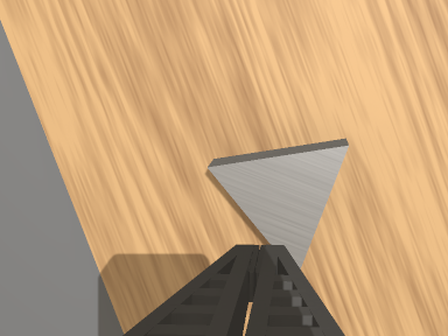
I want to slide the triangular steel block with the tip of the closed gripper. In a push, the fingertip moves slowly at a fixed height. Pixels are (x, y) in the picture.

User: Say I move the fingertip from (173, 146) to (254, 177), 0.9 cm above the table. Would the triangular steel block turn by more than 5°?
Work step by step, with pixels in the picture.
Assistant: In the picture, it goes mostly right.
The center of mass is at (285, 191).
The push's line passes through the center of mass.
Pushing right, through the center of mass, slides it with almost no turn.
Answer: No
